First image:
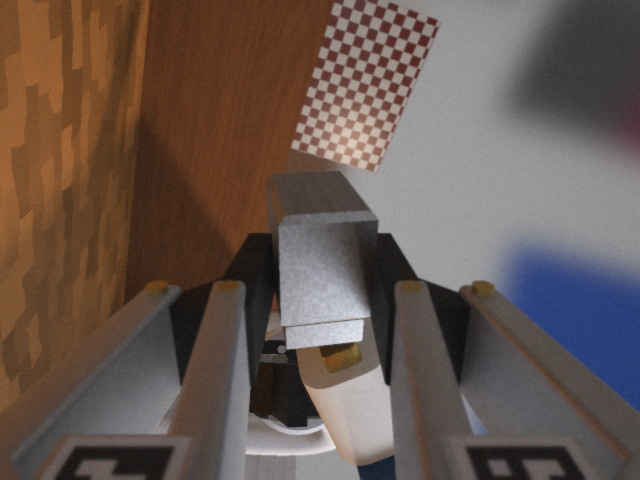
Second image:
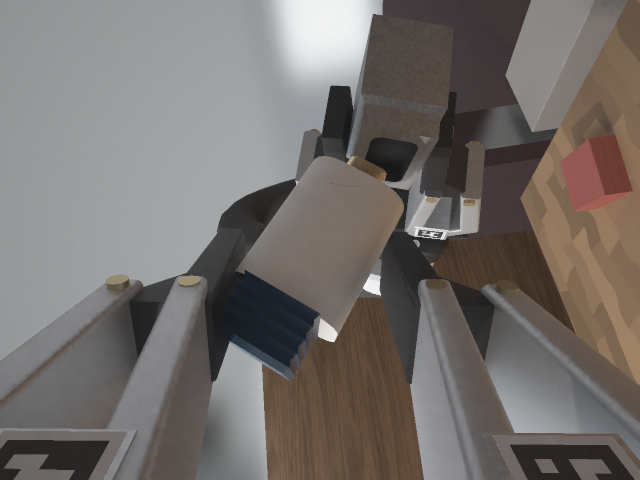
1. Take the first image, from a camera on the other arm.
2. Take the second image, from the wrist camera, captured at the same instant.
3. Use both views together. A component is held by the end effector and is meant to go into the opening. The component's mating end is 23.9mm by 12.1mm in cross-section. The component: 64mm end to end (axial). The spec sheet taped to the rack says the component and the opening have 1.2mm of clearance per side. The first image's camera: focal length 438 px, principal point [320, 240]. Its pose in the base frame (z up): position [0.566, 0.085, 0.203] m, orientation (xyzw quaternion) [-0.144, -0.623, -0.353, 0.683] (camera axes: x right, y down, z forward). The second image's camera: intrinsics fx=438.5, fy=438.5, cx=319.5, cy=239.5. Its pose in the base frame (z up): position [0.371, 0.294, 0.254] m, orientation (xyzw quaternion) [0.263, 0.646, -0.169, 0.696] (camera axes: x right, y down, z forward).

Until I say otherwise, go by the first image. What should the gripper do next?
Tilt the component's rear end 20.7° left and 5.0° toward the camera, pivoting on its tip. Turn it 2.4° clockwise, as seen from its rear end. Shift the component 6.2 mm left. Then push it straight in.
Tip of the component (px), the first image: [332, 329]
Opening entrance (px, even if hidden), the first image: [314, 310]
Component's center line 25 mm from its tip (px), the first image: [354, 378]
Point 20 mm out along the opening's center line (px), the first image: [313, 358]
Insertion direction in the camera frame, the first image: [0.02, -0.90, -0.44]
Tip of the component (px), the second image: [365, 180]
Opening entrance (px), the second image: [387, 161]
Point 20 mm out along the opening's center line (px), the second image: [380, 218]
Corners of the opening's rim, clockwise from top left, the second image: [372, 135], [420, 144], [400, 183], [359, 176]
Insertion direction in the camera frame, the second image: [0.16, -0.93, 0.32]
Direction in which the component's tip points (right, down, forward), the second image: [0.50, -0.81, 0.31]
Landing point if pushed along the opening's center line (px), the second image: [368, 159]
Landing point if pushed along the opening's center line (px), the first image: [333, 310]

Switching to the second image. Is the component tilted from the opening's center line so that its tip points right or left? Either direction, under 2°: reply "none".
Right

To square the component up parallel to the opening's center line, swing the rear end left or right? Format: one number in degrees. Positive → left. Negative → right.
-21.1
